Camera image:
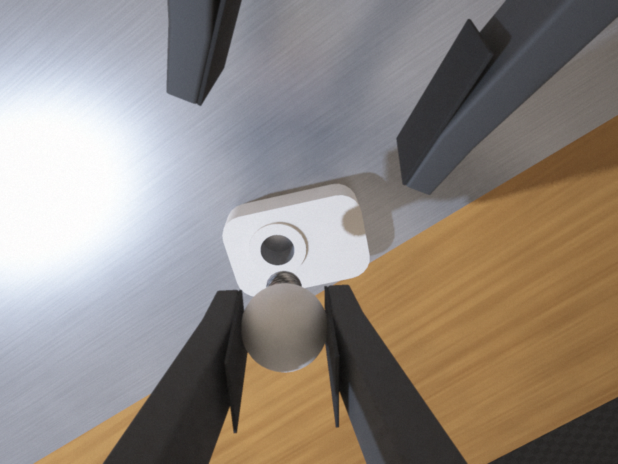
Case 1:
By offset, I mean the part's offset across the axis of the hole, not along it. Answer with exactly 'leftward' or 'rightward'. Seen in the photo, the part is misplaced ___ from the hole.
rightward

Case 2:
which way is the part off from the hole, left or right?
right

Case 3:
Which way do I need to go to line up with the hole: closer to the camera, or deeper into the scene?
Deeper into the scene.

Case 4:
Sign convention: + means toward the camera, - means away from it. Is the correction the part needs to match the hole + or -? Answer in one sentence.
The correction is -.

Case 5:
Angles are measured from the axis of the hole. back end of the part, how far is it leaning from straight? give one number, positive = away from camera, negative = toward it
-7°
